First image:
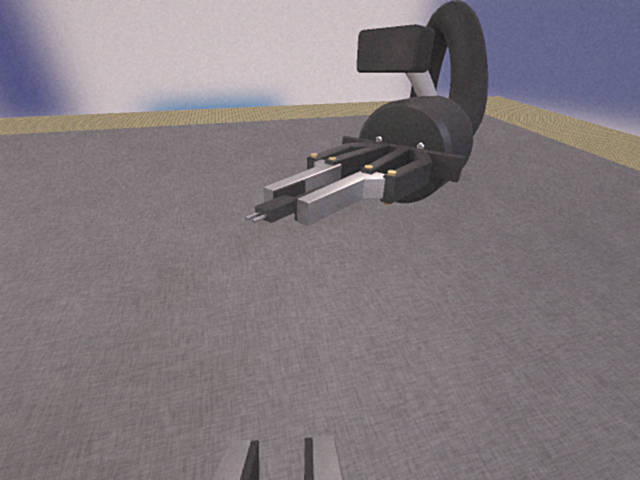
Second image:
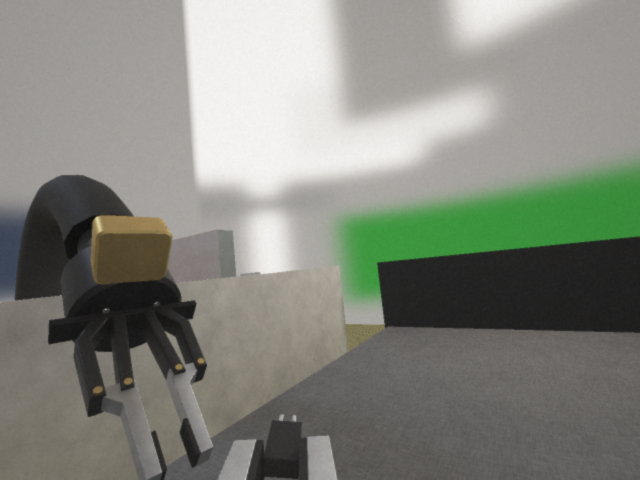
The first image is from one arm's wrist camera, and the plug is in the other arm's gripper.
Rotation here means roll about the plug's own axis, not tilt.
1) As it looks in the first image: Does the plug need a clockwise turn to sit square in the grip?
yes

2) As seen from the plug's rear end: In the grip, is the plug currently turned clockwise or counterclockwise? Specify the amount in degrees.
clockwise, 6°

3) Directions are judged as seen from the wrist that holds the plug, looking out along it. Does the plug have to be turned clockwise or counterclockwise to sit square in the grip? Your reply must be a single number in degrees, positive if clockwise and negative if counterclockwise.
-6
